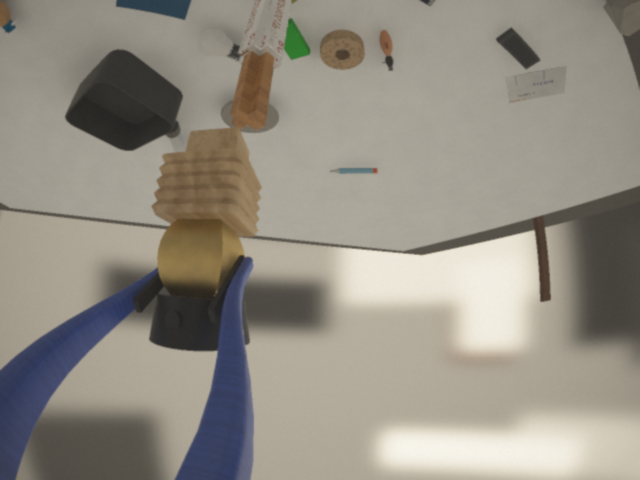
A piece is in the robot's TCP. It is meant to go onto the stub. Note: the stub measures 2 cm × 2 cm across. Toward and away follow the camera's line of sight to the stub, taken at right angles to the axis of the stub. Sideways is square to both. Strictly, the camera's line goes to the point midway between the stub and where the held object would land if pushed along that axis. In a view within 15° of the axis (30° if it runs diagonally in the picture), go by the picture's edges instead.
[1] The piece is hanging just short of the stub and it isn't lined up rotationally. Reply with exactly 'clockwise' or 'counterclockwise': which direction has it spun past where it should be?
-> clockwise
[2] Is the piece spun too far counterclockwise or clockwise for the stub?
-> Clockwise
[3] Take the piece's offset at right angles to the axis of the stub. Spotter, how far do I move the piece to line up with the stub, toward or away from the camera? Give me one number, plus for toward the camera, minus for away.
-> -9 mm
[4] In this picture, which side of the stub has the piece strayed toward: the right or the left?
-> It has strayed toward the left.
